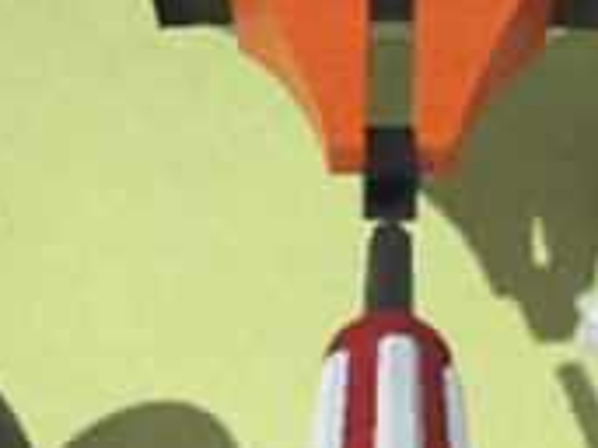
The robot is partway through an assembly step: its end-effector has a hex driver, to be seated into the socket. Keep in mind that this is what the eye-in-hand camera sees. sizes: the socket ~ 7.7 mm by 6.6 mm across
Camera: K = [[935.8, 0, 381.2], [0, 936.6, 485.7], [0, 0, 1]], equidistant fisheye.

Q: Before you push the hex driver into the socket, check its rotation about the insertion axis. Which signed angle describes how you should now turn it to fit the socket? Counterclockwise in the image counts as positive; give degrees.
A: +16.7°
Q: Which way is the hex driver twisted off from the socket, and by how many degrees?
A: Clockwise, 16.7°
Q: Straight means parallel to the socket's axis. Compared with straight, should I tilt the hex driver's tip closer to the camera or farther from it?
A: Farther from the camera.
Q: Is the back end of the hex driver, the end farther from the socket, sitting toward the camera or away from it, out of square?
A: Away from it
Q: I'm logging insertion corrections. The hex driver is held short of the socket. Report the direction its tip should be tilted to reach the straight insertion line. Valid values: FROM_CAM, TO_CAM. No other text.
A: FROM_CAM
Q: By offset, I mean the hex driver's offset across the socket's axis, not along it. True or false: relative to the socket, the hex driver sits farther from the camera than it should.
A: True
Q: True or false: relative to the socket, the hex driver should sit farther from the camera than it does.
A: False
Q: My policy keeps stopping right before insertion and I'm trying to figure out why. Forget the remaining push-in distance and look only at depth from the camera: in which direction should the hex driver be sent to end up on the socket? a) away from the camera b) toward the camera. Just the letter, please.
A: b
